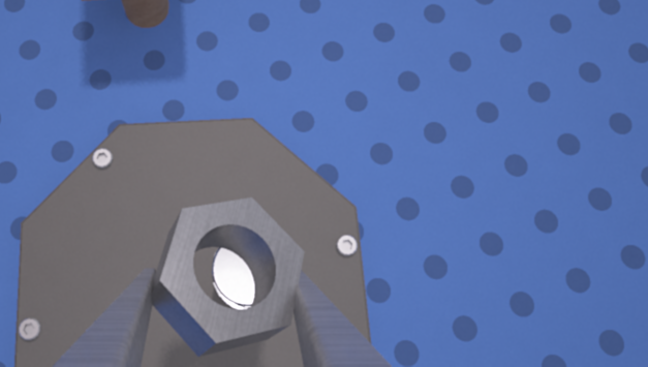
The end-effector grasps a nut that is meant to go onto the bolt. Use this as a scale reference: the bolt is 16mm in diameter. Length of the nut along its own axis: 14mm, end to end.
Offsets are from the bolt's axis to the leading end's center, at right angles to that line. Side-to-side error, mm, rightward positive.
-7 mm

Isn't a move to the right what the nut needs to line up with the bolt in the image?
Yes

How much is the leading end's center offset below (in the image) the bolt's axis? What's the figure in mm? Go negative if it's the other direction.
4

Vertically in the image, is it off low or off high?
Low

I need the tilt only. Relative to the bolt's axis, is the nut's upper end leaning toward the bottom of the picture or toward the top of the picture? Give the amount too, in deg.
up, 13°

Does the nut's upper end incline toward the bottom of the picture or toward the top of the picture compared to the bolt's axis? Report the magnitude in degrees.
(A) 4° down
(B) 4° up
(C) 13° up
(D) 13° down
C

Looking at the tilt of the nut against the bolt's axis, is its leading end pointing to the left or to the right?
left

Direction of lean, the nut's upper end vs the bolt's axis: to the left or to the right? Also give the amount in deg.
right, 16°

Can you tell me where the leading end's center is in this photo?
[216, 285]

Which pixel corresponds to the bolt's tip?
[247, 269]

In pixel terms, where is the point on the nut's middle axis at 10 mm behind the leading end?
[229, 271]

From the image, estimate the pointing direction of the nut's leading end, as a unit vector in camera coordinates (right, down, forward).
[-0.27, 0.49, 0.83]

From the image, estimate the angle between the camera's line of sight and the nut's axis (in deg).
22°

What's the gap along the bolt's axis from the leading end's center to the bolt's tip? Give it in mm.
Unclear from nearly end-on: roughly 1 to 16 mm. A side view would settle it.

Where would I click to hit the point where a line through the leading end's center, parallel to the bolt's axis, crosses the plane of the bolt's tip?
[217, 286]

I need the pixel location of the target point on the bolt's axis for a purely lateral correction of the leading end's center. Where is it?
[248, 267]

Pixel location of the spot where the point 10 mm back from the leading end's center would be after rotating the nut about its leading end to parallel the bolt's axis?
[215, 282]

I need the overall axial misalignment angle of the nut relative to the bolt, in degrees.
21°
